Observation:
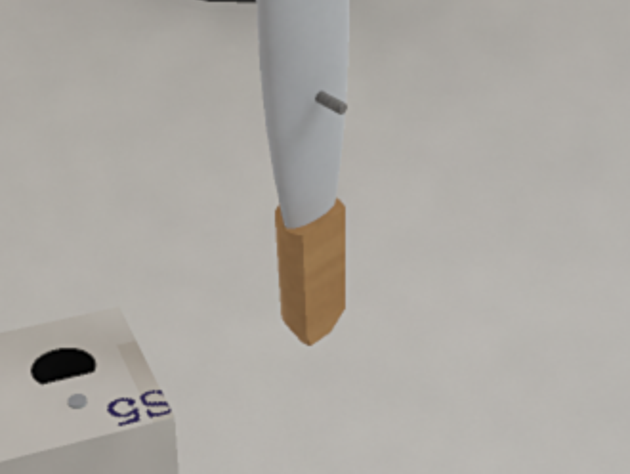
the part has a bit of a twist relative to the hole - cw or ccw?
ccw

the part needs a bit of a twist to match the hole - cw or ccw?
cw

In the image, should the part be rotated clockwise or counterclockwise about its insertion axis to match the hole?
clockwise

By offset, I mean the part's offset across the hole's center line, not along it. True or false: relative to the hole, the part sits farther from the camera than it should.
False

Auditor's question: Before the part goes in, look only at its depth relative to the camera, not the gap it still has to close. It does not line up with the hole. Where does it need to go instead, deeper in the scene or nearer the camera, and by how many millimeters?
Deeper in the scene, 2.5 mm

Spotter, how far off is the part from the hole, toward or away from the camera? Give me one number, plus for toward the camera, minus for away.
+2.5 mm

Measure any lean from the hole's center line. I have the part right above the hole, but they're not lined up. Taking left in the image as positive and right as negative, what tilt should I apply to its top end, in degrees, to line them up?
-4°

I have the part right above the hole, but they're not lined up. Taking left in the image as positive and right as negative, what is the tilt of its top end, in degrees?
4°

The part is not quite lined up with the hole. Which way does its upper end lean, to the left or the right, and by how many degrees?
To the left, 4°

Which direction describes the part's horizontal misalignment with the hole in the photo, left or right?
Right

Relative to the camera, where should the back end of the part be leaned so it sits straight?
Away from the camera
